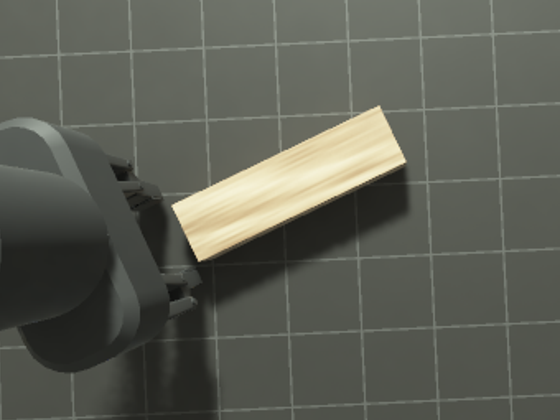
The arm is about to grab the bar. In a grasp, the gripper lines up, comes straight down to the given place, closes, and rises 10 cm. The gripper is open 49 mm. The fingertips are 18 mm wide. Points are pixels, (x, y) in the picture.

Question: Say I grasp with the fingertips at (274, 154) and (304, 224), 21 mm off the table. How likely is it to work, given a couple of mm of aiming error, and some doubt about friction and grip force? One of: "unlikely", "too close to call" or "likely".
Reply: too close to call
